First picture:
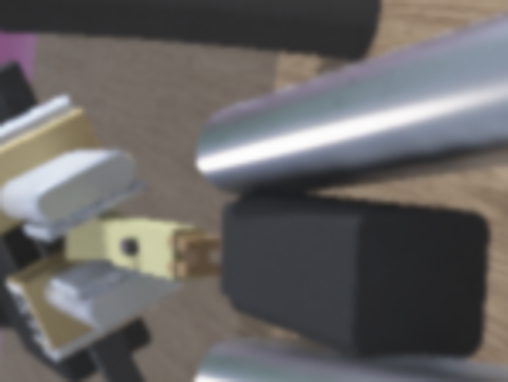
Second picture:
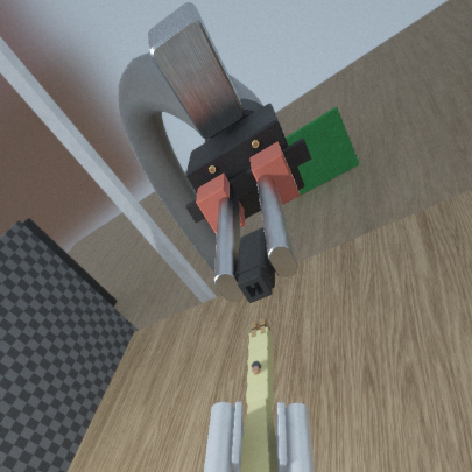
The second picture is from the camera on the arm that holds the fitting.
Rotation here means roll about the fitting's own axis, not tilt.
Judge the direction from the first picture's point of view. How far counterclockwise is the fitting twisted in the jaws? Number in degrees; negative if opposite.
-25.8
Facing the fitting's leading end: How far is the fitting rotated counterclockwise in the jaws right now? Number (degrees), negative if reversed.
-25.8
